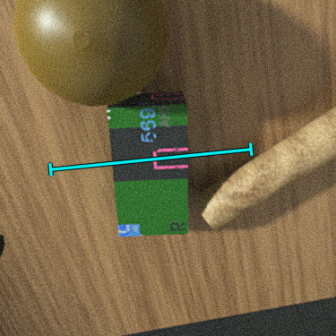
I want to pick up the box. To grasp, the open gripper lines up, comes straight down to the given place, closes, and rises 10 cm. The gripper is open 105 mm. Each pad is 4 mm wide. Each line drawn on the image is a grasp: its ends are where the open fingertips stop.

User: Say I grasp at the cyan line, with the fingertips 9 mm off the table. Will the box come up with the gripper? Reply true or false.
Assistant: true
